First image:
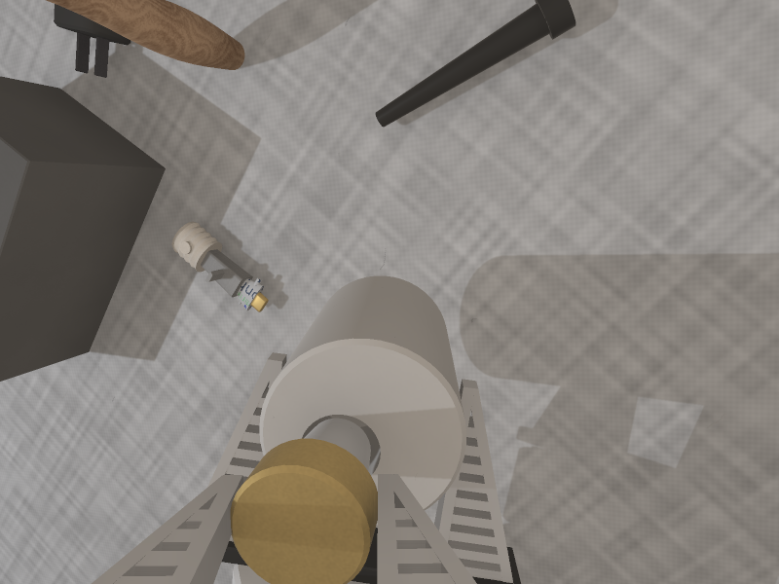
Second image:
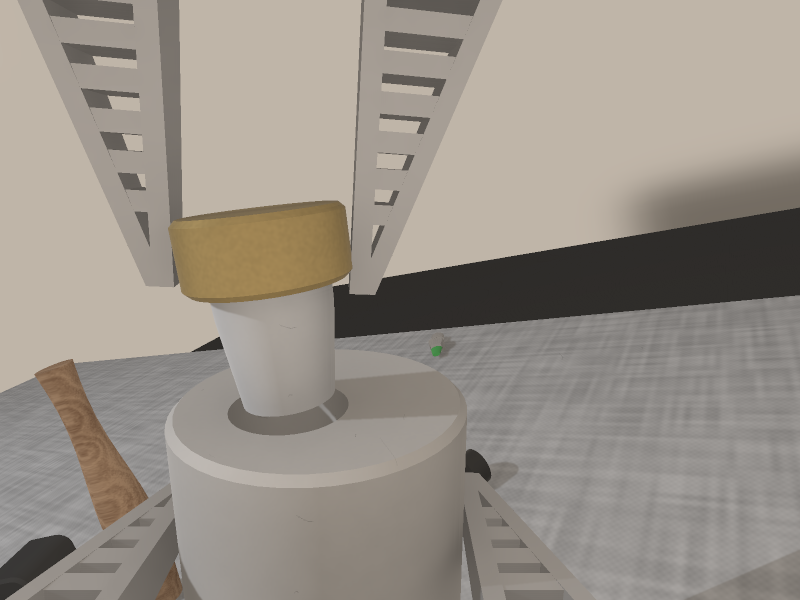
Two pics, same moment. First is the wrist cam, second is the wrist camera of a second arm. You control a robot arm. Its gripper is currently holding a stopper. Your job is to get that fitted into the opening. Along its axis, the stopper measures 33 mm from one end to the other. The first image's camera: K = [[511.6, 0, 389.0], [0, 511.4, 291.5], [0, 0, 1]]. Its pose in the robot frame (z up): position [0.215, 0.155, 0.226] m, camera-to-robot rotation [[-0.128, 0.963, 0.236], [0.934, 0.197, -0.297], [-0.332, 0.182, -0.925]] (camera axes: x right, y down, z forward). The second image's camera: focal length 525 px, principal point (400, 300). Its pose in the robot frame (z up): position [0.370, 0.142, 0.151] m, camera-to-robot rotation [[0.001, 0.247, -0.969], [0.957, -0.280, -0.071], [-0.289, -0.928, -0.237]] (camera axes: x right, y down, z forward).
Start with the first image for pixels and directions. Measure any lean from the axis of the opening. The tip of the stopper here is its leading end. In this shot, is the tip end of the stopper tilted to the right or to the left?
It's tilted to the right.

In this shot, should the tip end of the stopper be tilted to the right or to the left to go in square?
It should be tilted to the left.

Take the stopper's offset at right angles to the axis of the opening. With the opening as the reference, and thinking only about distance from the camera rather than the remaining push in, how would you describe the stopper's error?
Closer to the camera than the target
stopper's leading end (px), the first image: (339, 447)
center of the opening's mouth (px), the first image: (340, 451)
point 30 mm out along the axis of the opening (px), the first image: (318, 533)
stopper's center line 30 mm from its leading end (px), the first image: (301, 525)
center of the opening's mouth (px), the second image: (289, 406)
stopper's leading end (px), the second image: (290, 395)
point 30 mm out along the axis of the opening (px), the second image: (279, 234)
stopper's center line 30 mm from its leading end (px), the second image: (261, 226)
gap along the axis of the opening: 1.2 mm
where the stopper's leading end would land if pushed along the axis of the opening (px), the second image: (290, 401)
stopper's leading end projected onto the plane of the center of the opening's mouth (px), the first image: (340, 445)
